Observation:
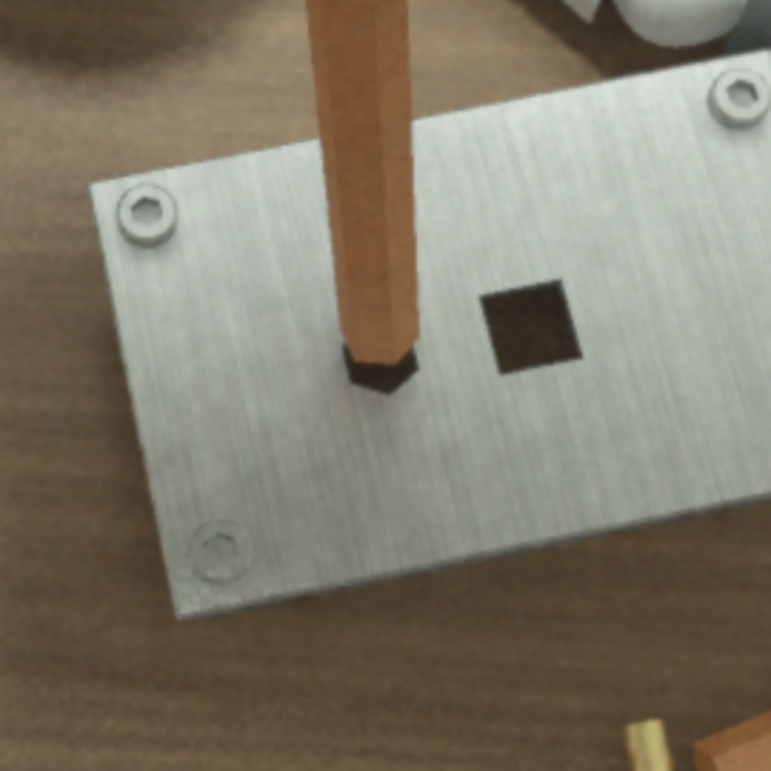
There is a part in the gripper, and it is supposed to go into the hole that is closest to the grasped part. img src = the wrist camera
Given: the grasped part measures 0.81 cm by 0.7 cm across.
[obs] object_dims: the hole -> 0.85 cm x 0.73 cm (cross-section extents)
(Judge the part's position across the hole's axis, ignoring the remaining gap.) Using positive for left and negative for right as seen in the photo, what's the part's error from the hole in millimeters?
+0.7 mm
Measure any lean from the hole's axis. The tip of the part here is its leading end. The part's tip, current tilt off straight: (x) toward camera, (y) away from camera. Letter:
x
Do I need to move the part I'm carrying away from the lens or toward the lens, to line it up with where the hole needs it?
I need to move it toward the lens.
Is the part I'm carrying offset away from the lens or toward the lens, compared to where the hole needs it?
It's offset away from the lens.
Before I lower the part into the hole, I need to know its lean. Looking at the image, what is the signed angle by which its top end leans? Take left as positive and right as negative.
11°
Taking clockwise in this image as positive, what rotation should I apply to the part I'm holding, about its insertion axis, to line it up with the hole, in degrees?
+8°
